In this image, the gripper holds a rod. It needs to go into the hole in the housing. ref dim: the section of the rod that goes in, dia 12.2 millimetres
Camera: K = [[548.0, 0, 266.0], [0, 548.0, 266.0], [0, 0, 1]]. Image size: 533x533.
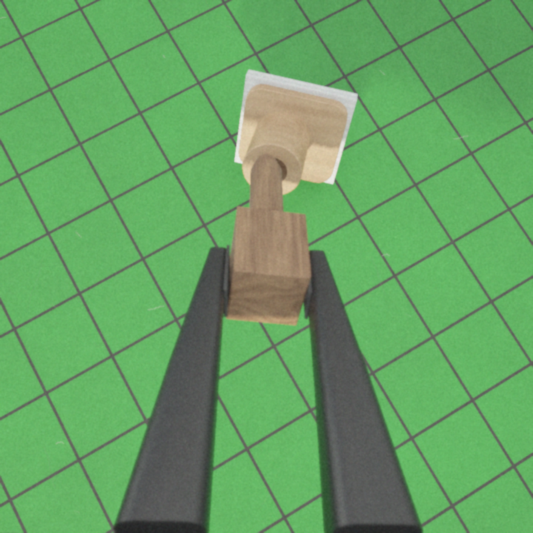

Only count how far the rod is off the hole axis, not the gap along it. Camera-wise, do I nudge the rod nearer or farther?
farther

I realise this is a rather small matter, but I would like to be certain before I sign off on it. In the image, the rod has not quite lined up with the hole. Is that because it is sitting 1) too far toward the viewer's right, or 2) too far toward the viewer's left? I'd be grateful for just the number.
2

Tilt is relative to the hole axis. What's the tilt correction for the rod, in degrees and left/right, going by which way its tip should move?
10.4° right
